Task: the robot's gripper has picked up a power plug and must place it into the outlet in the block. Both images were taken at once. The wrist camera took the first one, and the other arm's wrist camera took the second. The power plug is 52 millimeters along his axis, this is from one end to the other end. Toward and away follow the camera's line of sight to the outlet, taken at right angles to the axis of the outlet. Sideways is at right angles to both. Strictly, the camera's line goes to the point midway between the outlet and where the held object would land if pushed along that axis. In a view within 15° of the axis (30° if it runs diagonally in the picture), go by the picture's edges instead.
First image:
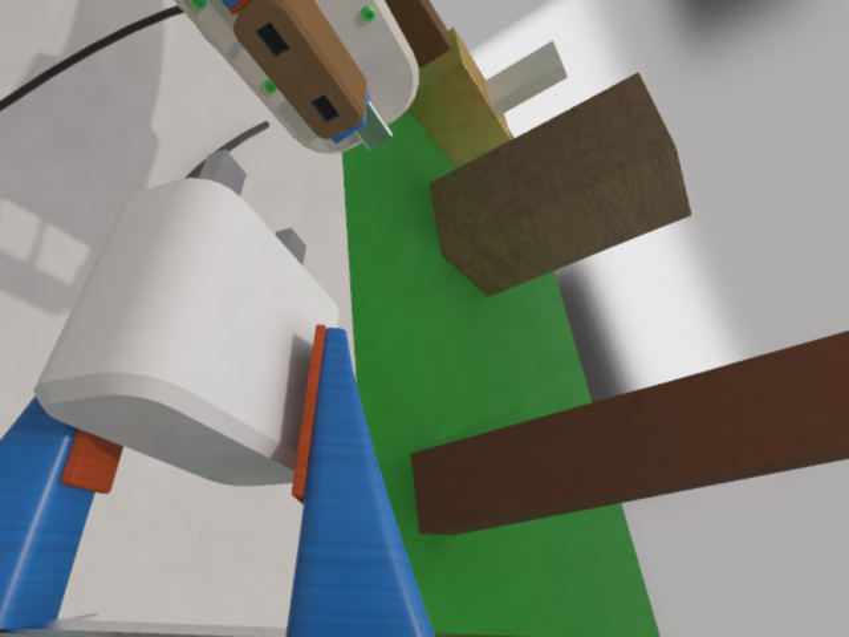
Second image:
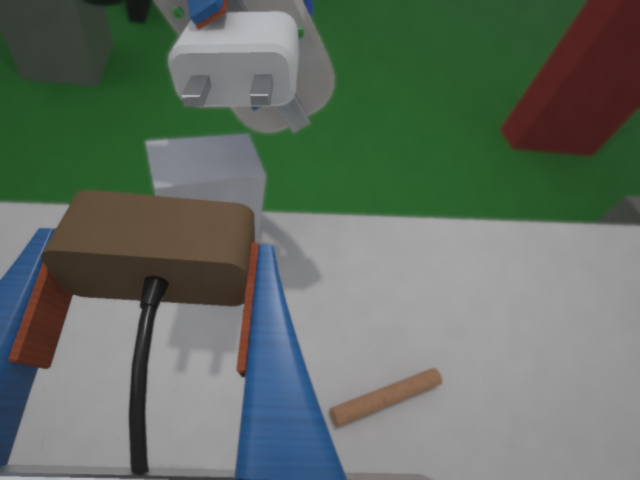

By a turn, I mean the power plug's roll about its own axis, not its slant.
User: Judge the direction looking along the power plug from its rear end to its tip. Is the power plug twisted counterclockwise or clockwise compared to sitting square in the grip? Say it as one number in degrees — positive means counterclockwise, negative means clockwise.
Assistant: 26.0
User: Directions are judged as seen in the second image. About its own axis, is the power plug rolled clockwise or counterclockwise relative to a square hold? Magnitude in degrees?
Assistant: Clockwise, 26.0°
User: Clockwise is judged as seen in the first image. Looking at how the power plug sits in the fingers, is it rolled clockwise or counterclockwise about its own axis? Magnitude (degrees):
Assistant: Counterclockwise, 26.0°
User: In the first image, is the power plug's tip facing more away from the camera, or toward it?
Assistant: Away
